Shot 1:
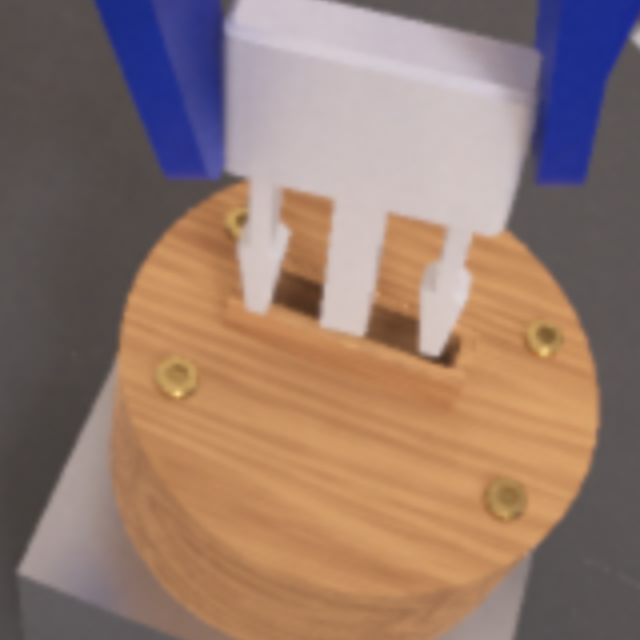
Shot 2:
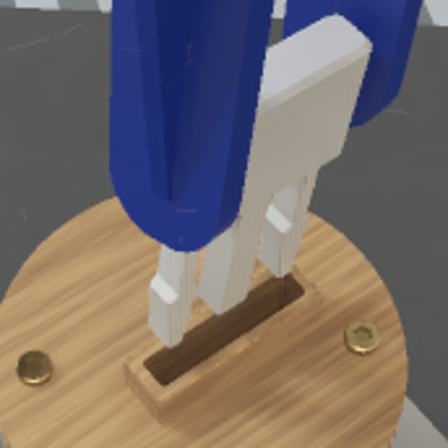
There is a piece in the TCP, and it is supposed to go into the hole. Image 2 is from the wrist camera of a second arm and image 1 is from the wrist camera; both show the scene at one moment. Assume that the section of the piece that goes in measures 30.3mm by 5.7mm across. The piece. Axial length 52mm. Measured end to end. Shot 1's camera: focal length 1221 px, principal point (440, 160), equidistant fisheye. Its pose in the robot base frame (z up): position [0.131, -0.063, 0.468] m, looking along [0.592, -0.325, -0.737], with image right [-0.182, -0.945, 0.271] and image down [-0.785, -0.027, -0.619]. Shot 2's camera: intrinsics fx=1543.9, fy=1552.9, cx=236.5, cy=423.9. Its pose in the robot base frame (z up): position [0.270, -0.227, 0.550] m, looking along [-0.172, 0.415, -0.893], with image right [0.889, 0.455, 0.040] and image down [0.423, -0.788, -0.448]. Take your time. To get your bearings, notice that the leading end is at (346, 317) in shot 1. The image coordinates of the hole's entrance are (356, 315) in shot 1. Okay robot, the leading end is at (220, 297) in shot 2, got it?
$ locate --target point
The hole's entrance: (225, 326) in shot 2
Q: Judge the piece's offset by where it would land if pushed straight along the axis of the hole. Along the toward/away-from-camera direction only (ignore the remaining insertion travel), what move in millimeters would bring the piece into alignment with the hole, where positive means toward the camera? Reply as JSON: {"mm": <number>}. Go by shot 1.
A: {"mm": -3}

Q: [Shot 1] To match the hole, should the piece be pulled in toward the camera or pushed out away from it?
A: Pushed out

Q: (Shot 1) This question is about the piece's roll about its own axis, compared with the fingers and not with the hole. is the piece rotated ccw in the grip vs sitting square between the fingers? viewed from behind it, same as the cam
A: no

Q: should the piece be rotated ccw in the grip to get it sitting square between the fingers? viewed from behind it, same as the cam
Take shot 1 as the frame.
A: yes

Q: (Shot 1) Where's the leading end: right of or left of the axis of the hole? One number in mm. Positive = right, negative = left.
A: -1

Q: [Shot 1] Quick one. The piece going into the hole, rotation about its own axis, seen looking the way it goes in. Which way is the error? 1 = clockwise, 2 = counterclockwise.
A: 2

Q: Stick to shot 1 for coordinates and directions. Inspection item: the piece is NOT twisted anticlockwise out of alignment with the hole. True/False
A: False
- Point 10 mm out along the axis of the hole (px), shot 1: (373, 277)
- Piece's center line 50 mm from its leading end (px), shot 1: (385, 52)
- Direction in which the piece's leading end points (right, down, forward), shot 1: [-0.14, 0.66, 0.74]
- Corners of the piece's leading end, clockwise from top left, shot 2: (147, 325), (269, 249), (291, 271), (169, 349)
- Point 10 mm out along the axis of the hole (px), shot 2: (227, 295)
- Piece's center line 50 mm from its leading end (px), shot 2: (268, 84)
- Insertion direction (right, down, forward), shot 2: [-0.04, 0.45, 0.89]
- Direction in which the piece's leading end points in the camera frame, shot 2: [-0.14, 0.52, 0.84]
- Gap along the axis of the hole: 4 mm
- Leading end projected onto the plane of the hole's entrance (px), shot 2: (220, 309)
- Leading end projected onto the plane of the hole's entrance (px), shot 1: (340, 330)

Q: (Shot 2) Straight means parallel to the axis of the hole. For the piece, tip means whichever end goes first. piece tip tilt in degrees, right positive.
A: -6

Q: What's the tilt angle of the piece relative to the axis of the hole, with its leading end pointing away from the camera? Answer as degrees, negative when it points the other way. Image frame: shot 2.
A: -5

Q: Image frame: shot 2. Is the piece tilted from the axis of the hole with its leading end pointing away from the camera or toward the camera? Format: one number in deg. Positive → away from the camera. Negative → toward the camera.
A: -5
